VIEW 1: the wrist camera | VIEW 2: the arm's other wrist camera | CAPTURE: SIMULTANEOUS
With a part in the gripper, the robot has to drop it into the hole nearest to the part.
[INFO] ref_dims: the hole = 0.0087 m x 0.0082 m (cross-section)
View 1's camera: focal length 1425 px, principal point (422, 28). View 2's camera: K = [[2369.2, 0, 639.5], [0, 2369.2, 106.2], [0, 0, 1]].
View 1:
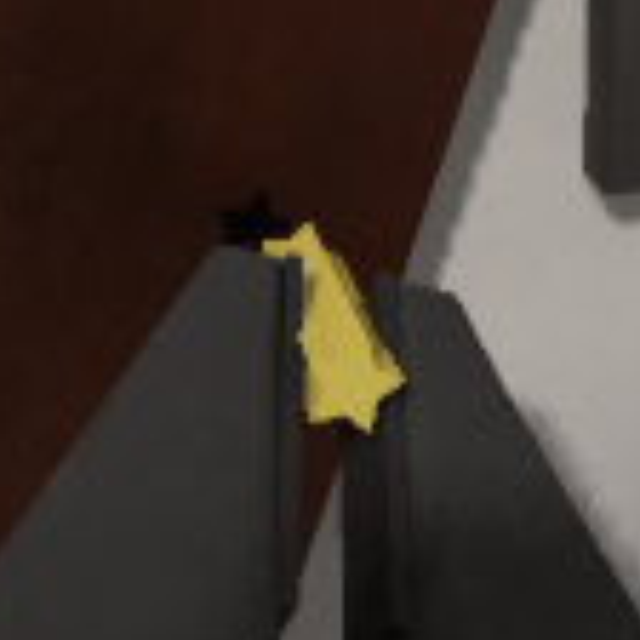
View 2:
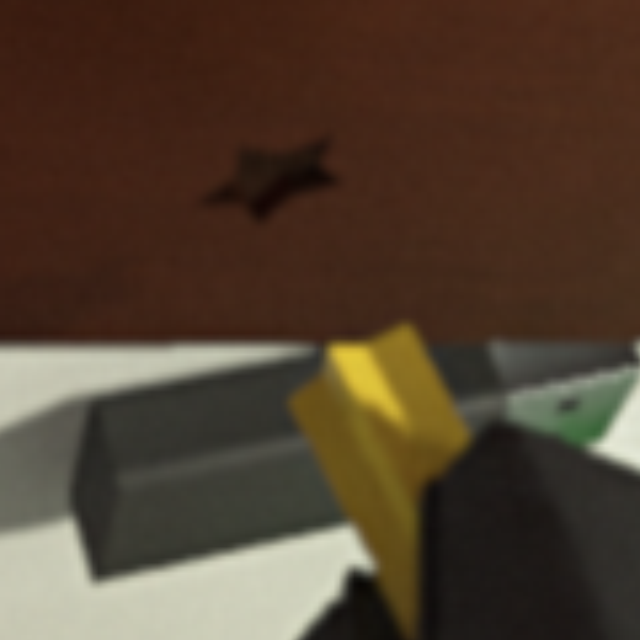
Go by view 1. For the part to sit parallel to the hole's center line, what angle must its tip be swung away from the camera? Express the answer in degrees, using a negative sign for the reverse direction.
-8
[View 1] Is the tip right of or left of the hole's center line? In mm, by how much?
Right, 3 mm
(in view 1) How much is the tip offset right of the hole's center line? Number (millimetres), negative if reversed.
3
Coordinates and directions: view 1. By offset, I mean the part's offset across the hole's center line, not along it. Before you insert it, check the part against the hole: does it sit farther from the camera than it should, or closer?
Closer
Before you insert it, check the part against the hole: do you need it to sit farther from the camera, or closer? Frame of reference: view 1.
Farther
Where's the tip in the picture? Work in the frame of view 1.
(296, 261)
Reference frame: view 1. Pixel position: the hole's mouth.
(252, 229)
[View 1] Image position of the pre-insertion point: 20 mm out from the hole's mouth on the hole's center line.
(293, 332)
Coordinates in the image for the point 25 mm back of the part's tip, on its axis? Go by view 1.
(348, 376)
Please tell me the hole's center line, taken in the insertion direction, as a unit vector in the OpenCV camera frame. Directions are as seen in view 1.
[-0.28, -0.31, 0.91]
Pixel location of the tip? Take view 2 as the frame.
(355, 368)
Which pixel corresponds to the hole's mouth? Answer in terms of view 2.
(274, 179)
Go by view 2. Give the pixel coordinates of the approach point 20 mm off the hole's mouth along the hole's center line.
(391, 514)
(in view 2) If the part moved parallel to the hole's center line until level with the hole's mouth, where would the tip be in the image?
(296, 198)
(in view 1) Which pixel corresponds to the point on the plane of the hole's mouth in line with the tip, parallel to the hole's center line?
(274, 211)
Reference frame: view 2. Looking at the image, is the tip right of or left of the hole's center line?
Right
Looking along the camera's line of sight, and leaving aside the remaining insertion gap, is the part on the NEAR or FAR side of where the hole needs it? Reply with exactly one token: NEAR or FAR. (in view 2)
FAR
